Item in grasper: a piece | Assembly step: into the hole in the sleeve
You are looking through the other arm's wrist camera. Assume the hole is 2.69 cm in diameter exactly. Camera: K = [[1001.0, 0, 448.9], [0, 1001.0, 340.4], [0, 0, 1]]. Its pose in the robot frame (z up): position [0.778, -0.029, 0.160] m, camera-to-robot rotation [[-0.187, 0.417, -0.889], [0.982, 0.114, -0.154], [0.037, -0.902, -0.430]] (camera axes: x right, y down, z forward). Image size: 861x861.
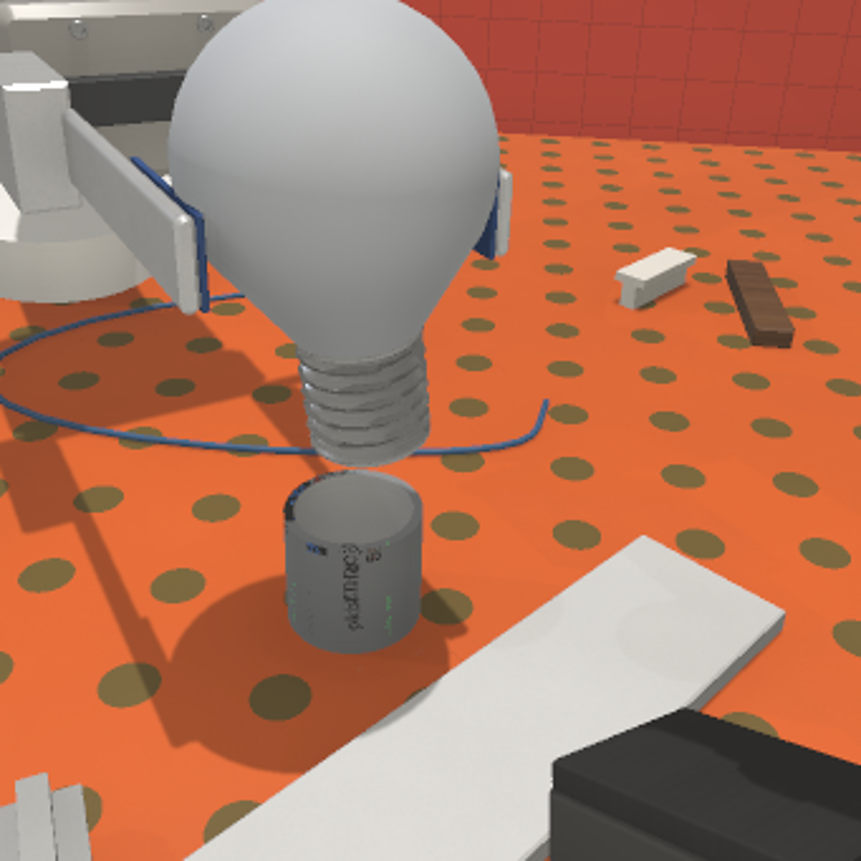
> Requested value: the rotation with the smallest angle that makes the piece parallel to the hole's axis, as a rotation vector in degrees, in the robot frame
[-5, -5, 0]
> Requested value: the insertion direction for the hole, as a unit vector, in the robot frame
[0.00, 0.00, -1.00]
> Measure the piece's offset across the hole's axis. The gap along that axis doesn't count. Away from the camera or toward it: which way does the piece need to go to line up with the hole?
away
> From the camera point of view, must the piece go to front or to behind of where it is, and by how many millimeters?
To behind, 6.9 mm
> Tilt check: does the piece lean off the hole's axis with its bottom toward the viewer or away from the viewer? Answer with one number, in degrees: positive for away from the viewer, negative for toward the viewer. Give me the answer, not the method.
3.4
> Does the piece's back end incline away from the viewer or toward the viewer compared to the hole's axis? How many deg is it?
toward, 3.4°
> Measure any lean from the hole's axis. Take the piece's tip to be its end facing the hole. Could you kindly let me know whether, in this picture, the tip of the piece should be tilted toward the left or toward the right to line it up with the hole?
The tip should be tilted toward the left.
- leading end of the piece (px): [371, 433]
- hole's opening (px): [353, 507]
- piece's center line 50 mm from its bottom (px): [343, 210]
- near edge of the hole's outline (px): [353, 544]
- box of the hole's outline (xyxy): [293, 474, 413, 544]
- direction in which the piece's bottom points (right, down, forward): [0.07, 0.87, 0.49]
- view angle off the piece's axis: 55.8°
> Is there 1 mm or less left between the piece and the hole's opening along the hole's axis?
no
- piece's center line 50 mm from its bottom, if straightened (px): [372, 204]
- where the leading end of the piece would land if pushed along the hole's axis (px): [371, 525]
